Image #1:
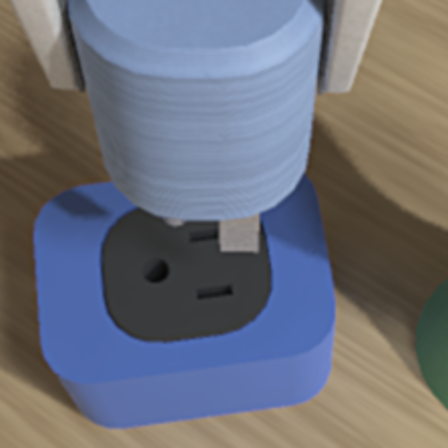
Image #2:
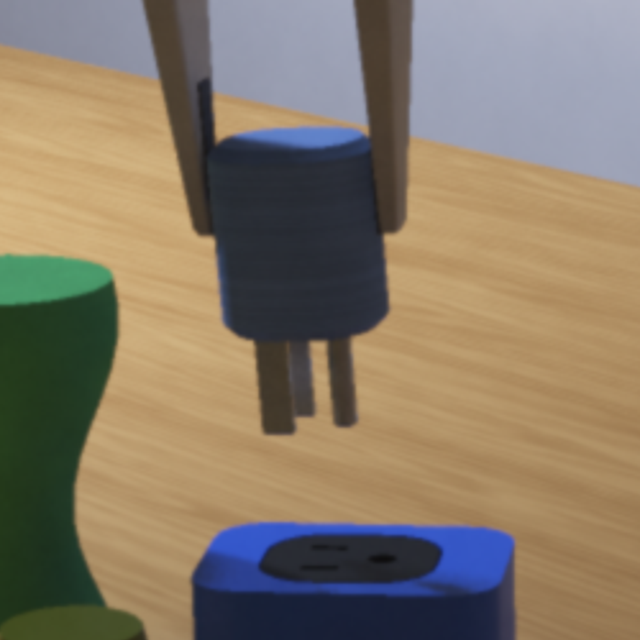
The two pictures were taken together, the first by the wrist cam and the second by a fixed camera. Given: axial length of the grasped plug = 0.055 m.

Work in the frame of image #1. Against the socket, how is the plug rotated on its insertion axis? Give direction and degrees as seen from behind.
Clockwise 8°
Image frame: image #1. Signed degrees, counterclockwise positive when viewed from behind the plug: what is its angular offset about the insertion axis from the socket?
-8
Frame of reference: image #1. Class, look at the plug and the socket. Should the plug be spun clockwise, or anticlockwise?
anticlockwise
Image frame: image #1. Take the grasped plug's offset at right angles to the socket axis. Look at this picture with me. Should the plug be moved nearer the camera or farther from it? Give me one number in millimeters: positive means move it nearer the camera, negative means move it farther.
-4.6 mm
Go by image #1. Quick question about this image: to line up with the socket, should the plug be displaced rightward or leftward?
It should be displaced leftward.
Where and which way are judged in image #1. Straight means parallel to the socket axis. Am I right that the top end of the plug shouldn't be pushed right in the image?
Yes
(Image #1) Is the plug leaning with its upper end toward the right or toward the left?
Its upper end is leaning toward the right.
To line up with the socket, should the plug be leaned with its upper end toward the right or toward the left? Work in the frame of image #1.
Its upper end should be leaned toward the left.
